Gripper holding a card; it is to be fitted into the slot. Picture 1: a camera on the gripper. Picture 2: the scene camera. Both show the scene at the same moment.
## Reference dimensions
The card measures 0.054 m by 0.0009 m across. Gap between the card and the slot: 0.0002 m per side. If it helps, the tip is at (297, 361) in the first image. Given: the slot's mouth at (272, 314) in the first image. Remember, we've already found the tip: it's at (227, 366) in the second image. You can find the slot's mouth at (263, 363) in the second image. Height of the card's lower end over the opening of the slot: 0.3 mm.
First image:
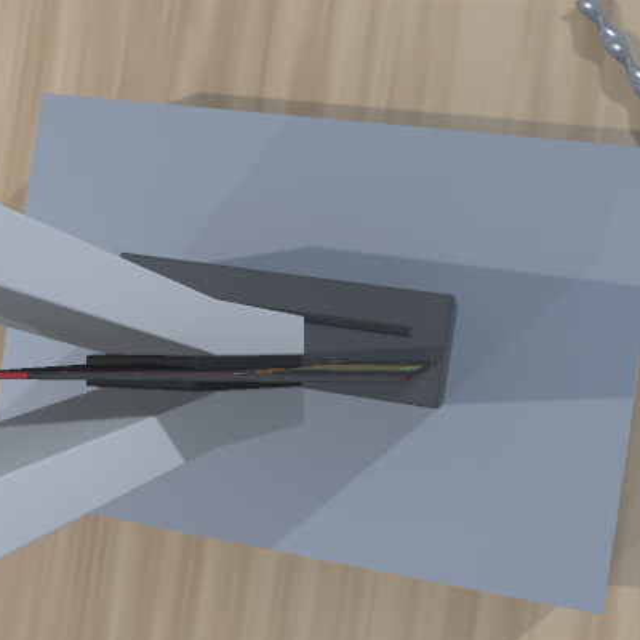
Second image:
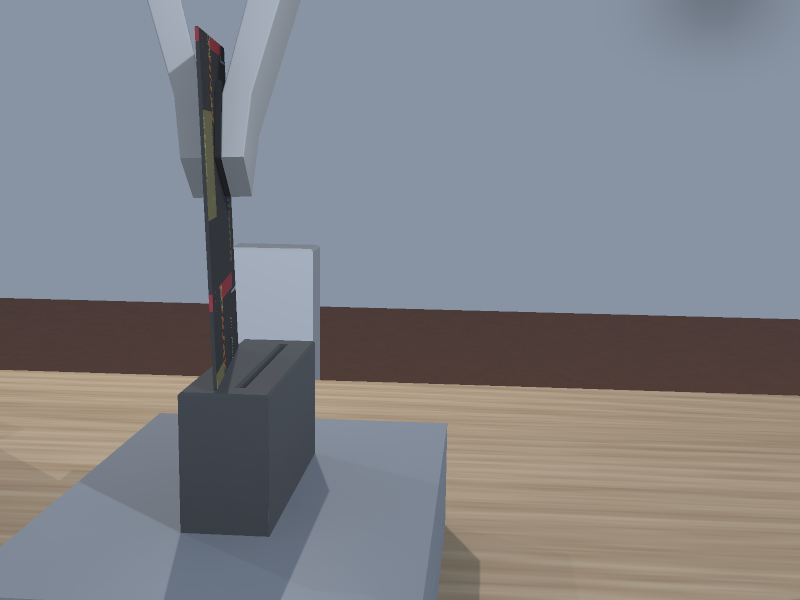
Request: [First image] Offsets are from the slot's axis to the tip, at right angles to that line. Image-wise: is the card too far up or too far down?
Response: Too far down
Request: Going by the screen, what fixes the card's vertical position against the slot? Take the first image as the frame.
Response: Bring it higher
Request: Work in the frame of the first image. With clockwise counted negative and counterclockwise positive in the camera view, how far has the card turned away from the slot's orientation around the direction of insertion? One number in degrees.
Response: +8°
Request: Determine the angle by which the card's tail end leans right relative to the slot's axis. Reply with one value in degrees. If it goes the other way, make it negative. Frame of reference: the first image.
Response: 0
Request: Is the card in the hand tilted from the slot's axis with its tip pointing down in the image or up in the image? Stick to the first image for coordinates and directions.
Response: up
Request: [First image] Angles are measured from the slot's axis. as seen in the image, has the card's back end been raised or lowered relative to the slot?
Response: it's been lowered.
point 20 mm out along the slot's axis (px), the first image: (252, 308)
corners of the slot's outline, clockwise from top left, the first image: (149, 294), (404, 329), (403, 336), (148, 300)
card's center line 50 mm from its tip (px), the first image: (241, 368)
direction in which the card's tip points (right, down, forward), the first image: [0.25, 0.00, 0.97]
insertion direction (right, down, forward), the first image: [0.25, 0.04, 0.97]
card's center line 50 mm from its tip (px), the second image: (217, 179)
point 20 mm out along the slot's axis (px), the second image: (263, 291)
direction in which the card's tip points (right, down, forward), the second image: [0.02, 0.99, 0.15]
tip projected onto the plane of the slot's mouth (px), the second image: (227, 367)
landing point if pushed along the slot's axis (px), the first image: (298, 361)
